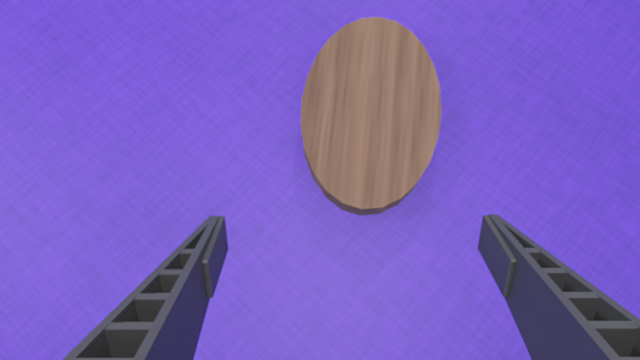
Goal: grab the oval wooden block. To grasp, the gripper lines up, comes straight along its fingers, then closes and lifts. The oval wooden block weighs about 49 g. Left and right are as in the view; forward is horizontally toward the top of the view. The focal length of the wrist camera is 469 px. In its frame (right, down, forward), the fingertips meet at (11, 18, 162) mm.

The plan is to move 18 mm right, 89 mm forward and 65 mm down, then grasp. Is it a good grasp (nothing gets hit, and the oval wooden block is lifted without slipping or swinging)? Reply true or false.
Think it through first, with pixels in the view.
Open fingertips: (294, 98) and (457, 96)
Their height above the table: 11 mm
Way in: clear.
The fingers overlap it by 8 mm from their tips.
Width at the pads: 73 mm
Once gripped, the pads press on it head-on.
Weight: about 49 g
Center of mass: (370, 111)
The pads can hold that.
Answer: true
